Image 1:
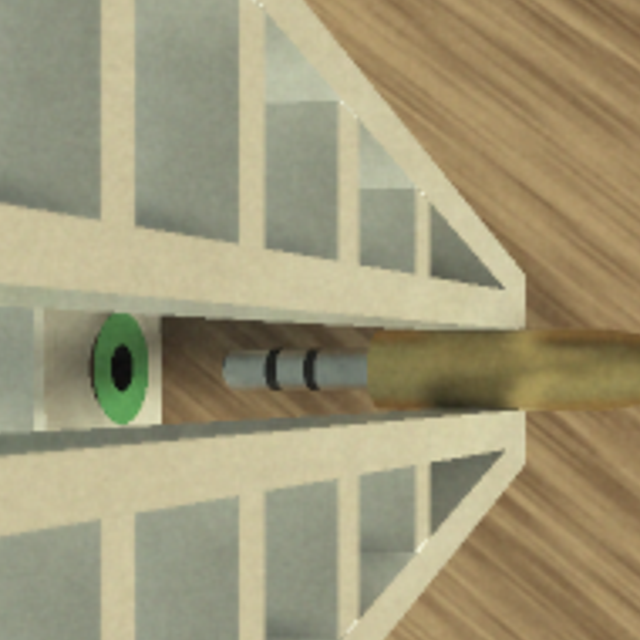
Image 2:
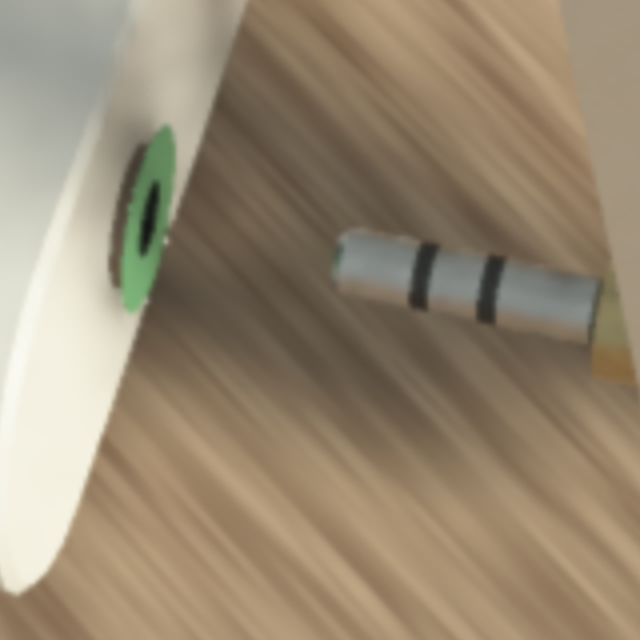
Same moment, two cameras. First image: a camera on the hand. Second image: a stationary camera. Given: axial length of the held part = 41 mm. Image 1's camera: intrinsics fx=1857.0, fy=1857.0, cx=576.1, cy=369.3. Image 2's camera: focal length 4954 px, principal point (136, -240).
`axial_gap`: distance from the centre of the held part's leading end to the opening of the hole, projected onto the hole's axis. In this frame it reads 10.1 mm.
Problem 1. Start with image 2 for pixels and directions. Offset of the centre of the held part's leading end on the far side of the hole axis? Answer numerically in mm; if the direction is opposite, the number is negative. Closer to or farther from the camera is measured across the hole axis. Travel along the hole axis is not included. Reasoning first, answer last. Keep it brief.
Image 2: leading end at (337, 258), hole at (148, 218)
Image 1: leading end at (227, 369), hole at (121, 368)
Let g be the gap along the axis, d the offset away from image 2's camera, and s the offset downward in image 2
s ≈ 0.1 mm
In image 2 it looks 9.8 mm out along the axis: 0.98 g + 0.2 d = 9.8
In image 1 it looks 0.2 mm across the axis (down is positive): -0.55 d + 0.83 s = 0.2
Solving: g = 10.0 mm, d = -0.2 mm
Answer: -0.2
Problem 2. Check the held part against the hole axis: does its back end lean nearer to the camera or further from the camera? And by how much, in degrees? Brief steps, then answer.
If it were straight, the held part would be seen about 81° from end-on
It's seen about 80° from end-on
Its back end leans 81 - 80 = 1° nearer to the camera, so its leading end points further from the camera
Answer: 1° nearer
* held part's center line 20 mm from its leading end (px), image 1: (448, 369)
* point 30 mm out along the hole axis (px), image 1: (448, 366)
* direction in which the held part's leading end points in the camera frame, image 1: [-0.97, 0.00, 0.25]
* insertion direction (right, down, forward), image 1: [-0.97, 0.00, 0.25]
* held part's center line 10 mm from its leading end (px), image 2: (528, 296)
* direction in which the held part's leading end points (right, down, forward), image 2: [-0.96, -0.17, 0.22]
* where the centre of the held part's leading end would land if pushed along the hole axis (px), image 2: (147, 221)
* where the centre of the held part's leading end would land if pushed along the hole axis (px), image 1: (121, 370)
